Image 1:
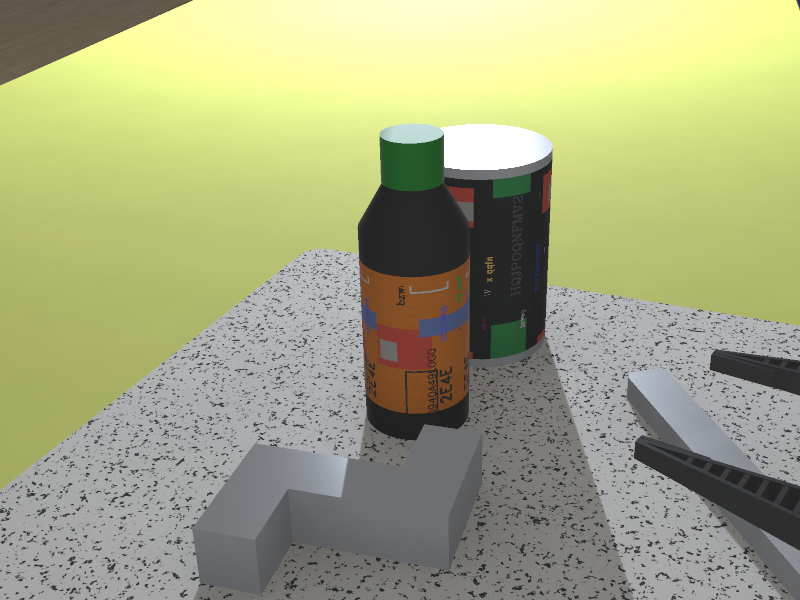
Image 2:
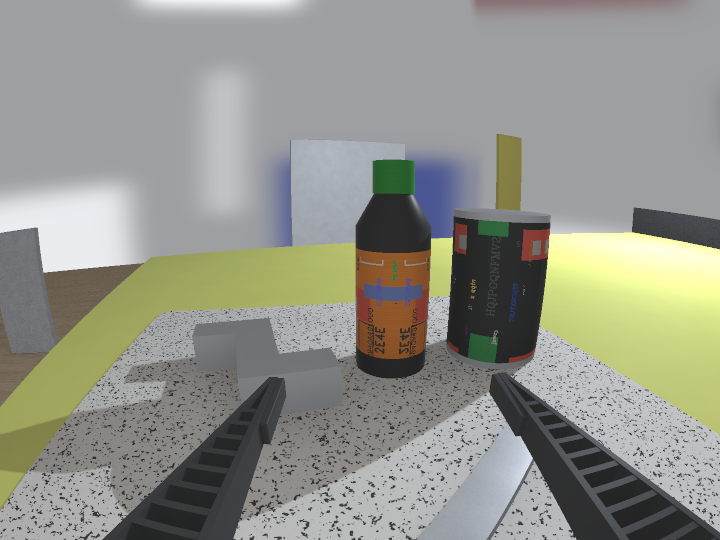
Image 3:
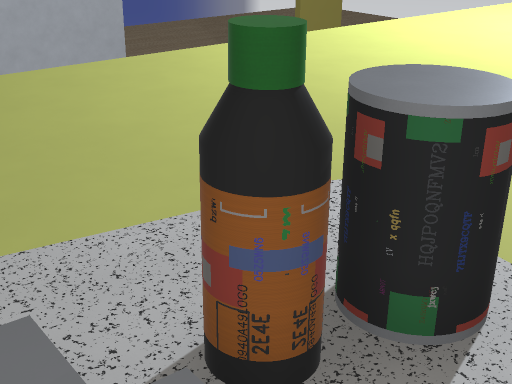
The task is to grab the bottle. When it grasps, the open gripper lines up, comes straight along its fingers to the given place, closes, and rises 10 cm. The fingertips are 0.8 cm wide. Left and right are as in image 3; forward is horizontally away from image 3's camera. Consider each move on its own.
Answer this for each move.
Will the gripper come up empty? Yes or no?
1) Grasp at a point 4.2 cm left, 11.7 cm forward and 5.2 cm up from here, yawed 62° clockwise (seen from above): Yes
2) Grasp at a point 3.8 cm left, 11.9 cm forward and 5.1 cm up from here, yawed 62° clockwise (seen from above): Yes
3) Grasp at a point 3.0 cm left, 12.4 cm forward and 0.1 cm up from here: No
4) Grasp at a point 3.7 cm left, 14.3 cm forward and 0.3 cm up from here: No
